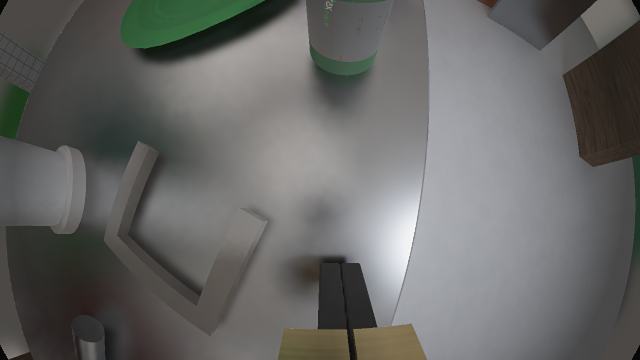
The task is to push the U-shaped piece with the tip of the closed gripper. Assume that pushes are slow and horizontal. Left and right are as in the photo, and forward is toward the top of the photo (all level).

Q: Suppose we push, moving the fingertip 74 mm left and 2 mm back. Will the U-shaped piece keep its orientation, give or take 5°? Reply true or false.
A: true

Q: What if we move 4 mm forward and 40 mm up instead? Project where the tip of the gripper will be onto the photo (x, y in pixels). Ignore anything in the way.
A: (348, 290)
